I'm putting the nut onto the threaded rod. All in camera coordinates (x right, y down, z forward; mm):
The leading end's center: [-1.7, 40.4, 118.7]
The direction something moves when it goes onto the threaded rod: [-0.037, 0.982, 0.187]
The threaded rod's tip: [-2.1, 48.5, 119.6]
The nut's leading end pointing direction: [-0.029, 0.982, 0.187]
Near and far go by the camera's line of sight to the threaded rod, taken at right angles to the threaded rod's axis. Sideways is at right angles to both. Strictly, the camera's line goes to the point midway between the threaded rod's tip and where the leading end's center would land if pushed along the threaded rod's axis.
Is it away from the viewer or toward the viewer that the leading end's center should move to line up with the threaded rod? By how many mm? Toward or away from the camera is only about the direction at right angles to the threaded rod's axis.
toward, 0.6 mm
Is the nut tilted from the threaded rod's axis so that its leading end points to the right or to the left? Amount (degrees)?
0 degrees
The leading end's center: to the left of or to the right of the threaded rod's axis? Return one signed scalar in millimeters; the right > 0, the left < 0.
0.0
